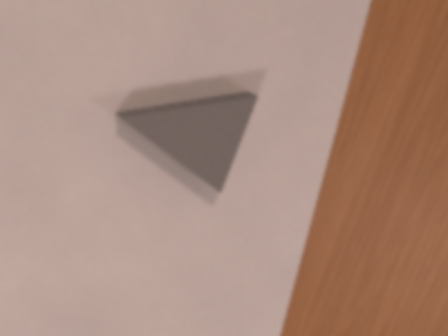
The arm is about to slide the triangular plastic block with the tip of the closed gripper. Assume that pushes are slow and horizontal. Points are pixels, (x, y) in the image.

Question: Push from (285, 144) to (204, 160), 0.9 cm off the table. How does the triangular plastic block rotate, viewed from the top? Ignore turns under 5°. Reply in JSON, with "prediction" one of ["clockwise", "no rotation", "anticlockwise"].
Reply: {"prediction": "clockwise"}
